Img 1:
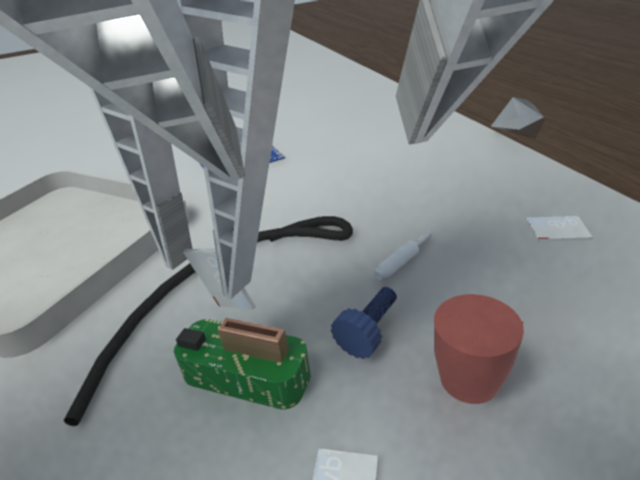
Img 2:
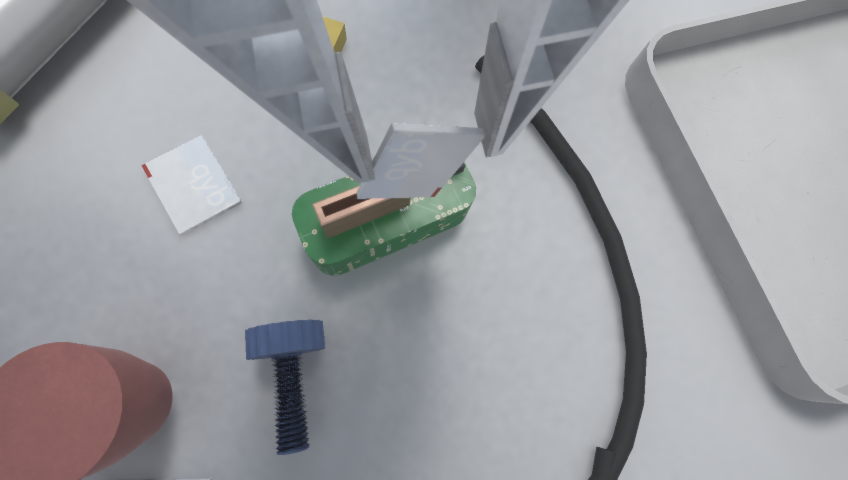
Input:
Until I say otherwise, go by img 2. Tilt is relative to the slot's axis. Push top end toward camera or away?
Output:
toward
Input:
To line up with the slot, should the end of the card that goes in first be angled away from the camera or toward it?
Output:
away
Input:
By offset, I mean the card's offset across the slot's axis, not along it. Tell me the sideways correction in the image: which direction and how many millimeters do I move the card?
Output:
Left, 10.2 mm
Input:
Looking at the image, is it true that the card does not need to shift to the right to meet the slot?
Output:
Yes
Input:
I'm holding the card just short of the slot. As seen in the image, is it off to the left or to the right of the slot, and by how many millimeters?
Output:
To the right, 10.2 mm
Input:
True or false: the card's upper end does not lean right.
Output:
false
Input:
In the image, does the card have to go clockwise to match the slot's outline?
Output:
No.
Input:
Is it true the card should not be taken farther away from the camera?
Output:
No
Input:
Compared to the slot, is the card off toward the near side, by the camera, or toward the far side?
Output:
Toward the near side, 2.7 mm.
